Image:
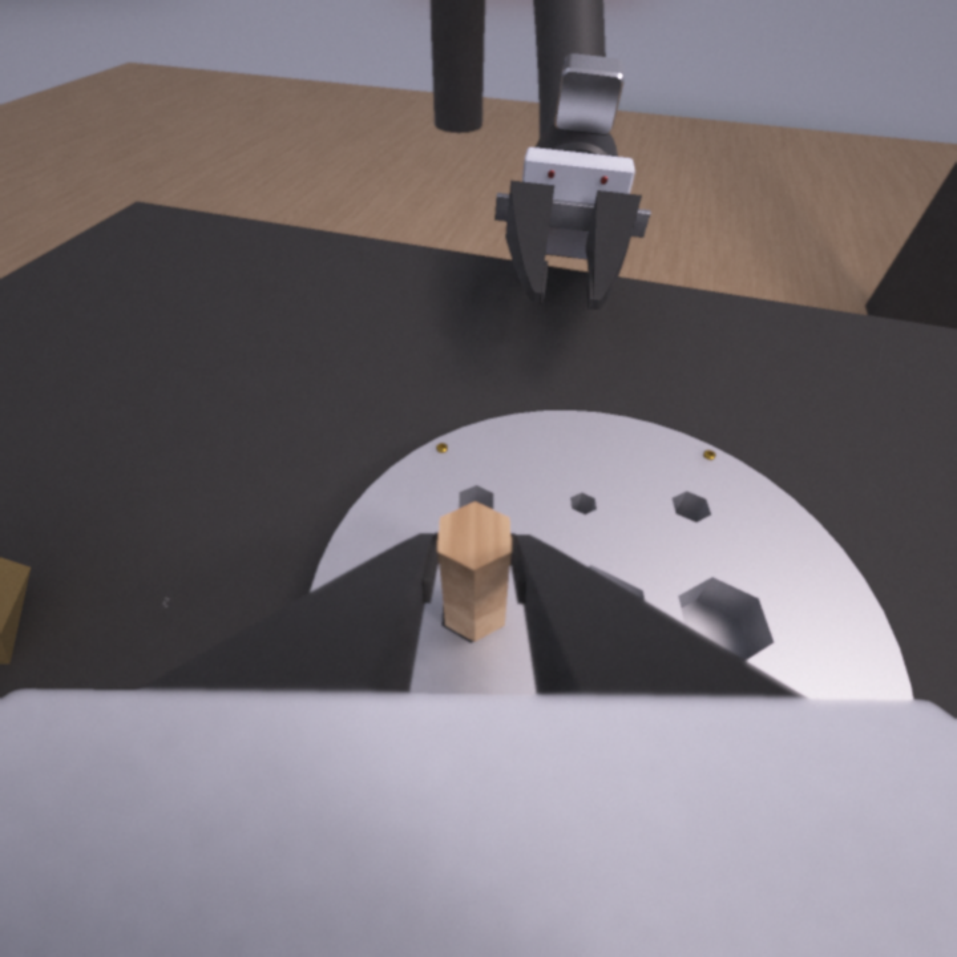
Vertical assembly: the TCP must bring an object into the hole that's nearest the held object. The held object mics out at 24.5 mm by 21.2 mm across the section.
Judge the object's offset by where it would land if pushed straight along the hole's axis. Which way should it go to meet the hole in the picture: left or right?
Left
